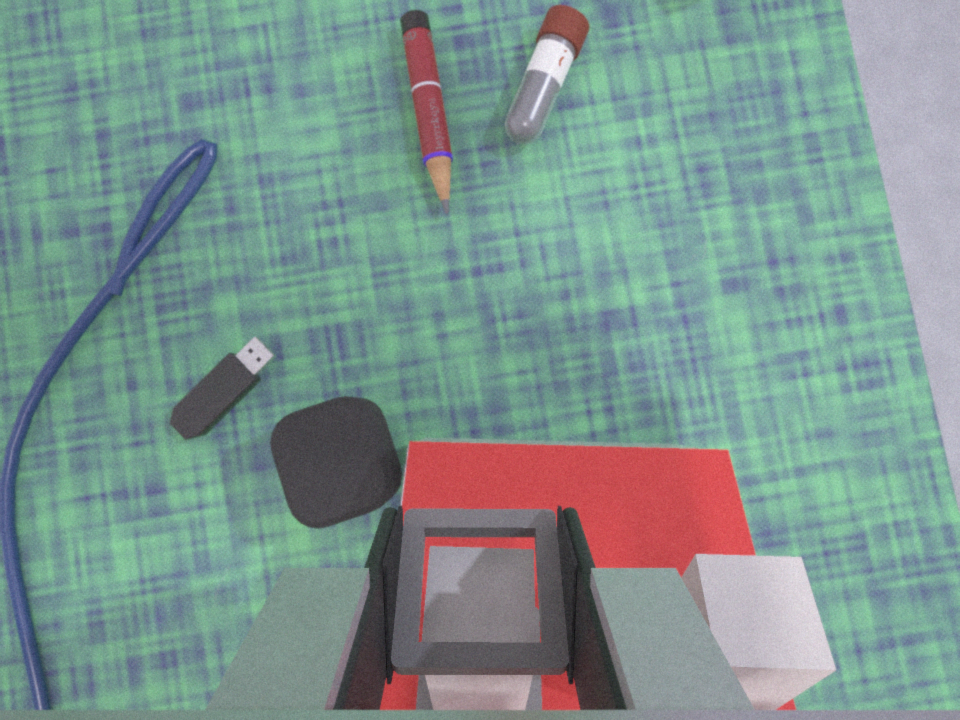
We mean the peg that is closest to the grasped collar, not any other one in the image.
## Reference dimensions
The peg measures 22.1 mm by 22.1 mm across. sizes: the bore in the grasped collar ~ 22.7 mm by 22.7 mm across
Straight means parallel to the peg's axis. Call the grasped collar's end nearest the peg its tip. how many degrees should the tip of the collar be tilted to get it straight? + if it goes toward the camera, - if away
-3°

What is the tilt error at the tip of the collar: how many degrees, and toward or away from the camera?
3° toward the camera

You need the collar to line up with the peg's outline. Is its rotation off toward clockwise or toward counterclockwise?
It's off toward counterclockwise.

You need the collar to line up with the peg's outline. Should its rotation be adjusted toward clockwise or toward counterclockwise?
It should be adjusted toward clockwise.

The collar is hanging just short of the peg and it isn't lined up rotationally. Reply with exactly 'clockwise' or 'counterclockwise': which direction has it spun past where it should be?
counterclockwise
